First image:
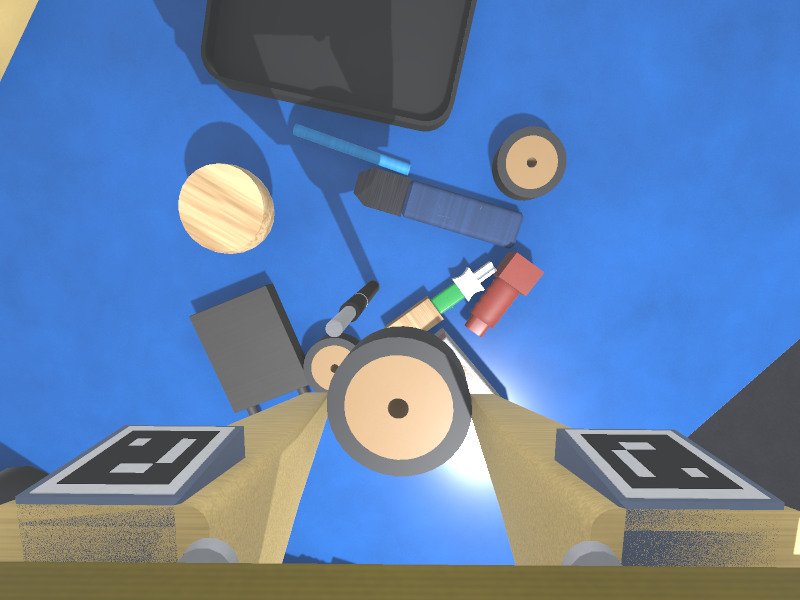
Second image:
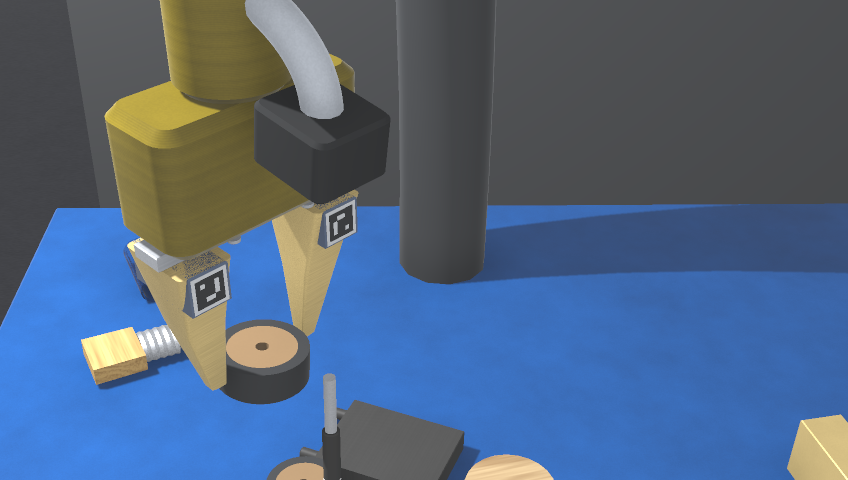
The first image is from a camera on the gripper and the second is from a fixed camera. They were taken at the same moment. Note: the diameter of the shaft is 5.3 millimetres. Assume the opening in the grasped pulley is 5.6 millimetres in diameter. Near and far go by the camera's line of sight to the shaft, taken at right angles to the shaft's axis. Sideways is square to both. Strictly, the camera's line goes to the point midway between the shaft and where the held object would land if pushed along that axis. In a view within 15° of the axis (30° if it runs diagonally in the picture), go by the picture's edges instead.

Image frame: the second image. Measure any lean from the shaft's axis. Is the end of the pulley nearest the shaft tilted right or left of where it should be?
left

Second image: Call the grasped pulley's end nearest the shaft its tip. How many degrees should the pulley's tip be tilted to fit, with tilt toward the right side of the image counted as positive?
3°

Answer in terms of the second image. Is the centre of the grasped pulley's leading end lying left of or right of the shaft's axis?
left

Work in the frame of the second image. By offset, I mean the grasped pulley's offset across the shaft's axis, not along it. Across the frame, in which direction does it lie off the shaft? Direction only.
left

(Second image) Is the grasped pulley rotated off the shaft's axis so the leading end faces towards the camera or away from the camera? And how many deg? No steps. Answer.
towards, 2°
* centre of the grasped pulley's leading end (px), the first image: (402, 388)
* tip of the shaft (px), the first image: (334, 328)
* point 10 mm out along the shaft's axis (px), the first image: (327, 336)
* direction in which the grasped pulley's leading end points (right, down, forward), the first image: [0.08, -0.13, 0.99]
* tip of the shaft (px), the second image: (329, 377)
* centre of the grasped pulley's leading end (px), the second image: (262, 375)
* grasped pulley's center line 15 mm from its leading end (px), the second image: (262, 346)
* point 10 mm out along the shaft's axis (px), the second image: (328, 358)
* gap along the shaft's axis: 2.6 mm
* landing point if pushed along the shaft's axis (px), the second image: (262, 380)
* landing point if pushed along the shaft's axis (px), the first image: (402, 385)

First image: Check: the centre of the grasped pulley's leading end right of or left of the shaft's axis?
right

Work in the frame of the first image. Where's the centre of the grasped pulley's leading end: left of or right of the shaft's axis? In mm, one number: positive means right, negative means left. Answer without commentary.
25.9
